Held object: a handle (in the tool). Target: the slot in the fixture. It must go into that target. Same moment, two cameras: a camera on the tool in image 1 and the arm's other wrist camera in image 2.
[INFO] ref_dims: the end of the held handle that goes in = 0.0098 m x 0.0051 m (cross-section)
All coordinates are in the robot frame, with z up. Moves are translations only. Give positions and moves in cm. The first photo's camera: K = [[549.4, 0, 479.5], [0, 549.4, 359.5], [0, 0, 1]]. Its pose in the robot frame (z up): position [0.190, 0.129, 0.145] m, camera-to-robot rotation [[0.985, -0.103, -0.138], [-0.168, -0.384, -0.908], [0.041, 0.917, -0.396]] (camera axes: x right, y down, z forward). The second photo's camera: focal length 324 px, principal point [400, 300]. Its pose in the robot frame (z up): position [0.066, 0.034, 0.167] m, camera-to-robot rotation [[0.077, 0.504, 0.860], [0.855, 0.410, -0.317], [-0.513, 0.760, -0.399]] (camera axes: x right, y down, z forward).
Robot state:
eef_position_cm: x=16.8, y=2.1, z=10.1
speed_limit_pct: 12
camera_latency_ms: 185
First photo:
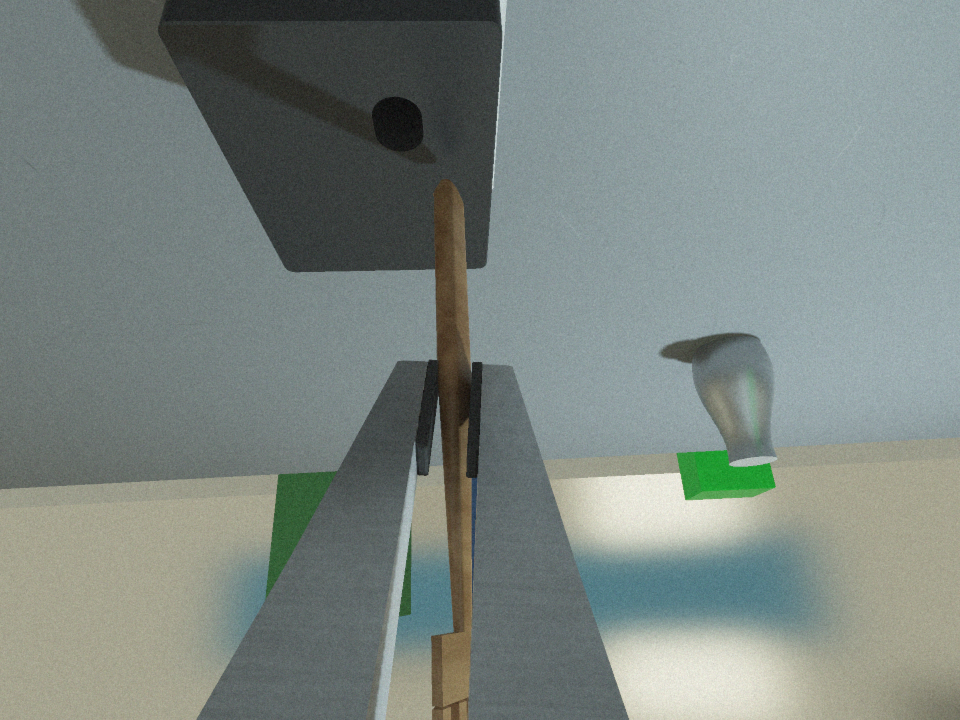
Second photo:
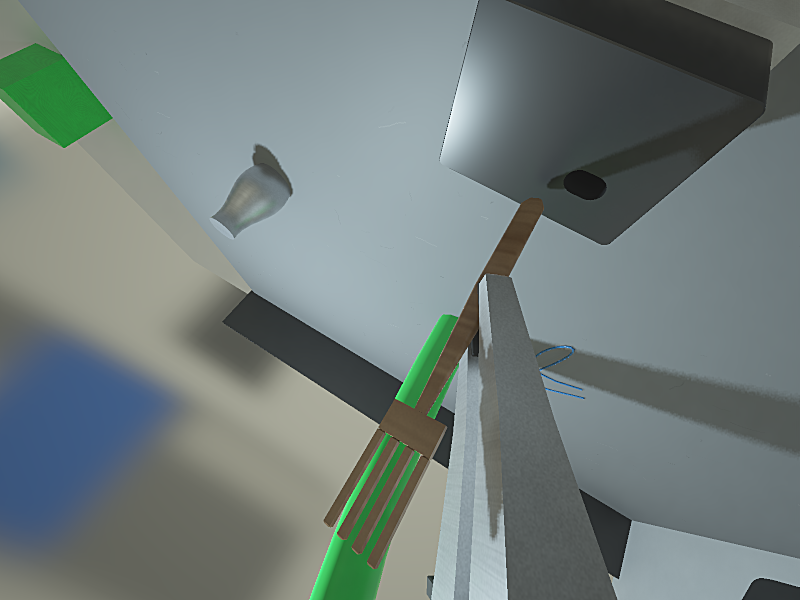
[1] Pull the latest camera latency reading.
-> 185 ms
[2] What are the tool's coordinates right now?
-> x=16.8, y=2.1, z=10.1
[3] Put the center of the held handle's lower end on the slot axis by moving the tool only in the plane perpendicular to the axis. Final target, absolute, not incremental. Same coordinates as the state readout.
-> x=16.0, y=3.6, z=10.1
